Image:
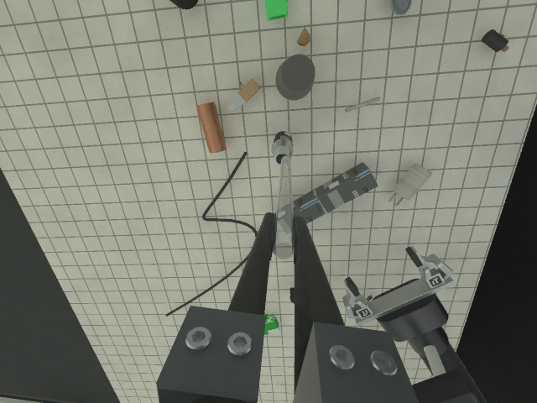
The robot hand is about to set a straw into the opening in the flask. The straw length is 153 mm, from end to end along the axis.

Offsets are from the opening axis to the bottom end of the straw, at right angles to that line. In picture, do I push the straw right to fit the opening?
No
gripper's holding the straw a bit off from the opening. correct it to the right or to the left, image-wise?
to the left
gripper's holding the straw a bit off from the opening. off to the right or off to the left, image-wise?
to the right
